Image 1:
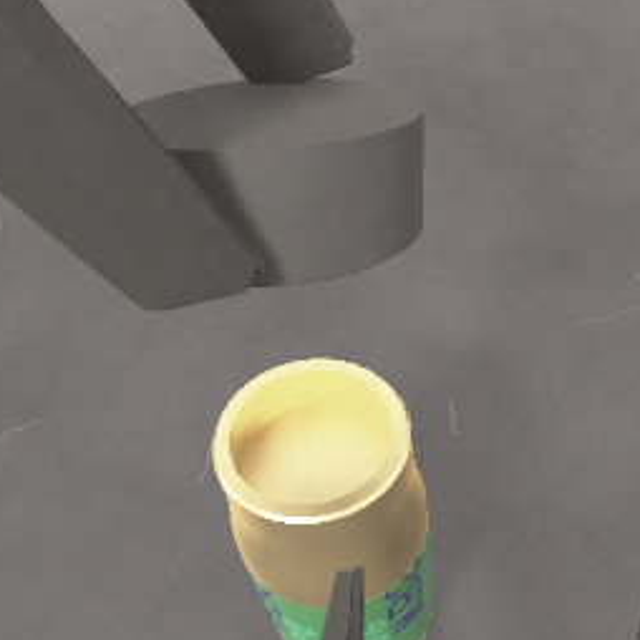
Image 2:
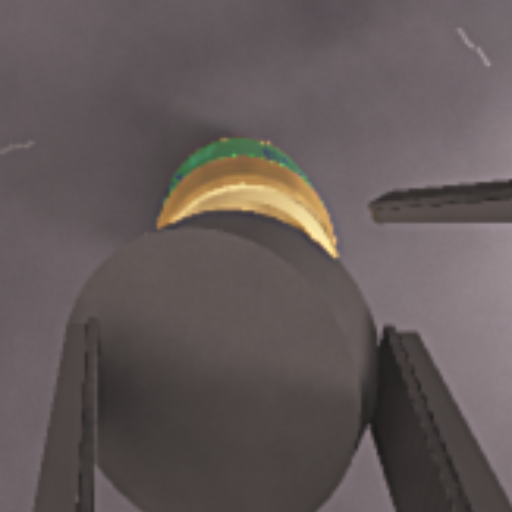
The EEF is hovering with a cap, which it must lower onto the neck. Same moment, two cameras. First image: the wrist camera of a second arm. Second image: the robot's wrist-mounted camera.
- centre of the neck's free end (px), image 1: [309, 432]
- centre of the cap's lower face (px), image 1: [272, 223]
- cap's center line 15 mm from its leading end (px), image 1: [266, 122]
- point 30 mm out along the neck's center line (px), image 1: [283, 321]
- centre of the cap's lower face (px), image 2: [238, 347]
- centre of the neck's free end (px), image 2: [247, 275]
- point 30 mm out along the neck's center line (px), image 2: [253, 317]
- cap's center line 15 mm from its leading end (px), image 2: [206, 378]
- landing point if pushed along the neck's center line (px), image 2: [233, 274]
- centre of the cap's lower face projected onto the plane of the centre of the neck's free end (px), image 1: [314, 420]

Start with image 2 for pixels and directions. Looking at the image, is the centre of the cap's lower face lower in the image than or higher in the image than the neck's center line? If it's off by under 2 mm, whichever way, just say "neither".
neither

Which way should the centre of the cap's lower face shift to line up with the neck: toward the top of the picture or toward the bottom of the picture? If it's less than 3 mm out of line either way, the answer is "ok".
ok

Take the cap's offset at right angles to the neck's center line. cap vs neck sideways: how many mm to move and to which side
3.0 mm, right

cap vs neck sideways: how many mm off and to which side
3.0 mm, left

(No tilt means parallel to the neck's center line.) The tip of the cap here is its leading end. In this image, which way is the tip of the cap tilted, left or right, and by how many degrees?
Right, 18.4 degrees

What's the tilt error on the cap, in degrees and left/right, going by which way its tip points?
18.4° right
